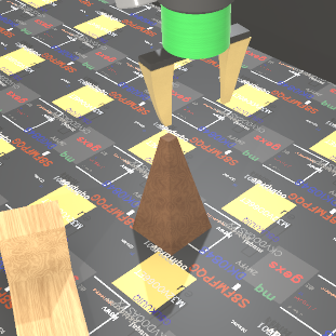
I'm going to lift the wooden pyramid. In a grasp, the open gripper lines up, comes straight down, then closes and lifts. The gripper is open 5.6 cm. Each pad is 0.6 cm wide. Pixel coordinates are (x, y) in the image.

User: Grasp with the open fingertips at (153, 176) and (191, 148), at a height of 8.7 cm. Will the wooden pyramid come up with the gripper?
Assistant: Yes.
